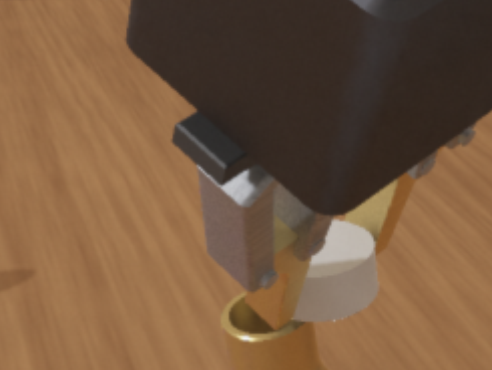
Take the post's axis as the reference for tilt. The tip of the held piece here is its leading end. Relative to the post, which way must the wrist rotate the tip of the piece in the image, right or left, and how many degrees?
Right, 2.1 degrees

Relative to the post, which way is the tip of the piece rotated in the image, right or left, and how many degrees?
Left, 2.1 degrees

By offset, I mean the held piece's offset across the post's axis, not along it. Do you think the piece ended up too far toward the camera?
Yes

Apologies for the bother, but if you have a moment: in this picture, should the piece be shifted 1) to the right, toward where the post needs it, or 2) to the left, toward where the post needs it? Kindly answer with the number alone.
2

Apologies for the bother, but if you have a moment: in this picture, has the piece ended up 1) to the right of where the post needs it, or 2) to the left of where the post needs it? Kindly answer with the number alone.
1

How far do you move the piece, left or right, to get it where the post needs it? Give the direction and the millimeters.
14.9 mm left

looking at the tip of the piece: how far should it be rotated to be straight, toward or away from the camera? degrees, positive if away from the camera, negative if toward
+3.0°
